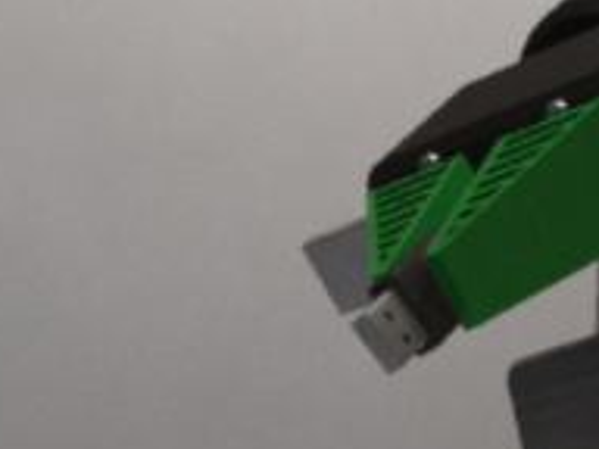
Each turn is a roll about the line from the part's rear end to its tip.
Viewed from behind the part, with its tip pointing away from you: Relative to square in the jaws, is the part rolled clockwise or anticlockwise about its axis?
Clockwise
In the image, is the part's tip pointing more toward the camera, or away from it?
Toward
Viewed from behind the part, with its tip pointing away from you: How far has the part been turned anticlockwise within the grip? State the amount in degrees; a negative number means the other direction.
-9.7
